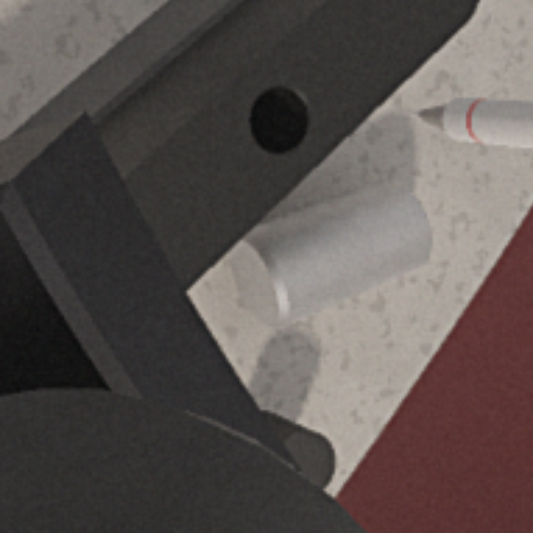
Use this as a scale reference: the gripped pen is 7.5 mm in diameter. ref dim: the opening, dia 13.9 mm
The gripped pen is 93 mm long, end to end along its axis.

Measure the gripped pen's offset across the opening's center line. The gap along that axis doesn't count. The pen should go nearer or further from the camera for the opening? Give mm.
Nearer, 5 mm.

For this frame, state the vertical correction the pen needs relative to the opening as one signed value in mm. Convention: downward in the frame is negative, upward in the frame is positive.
-4 mm
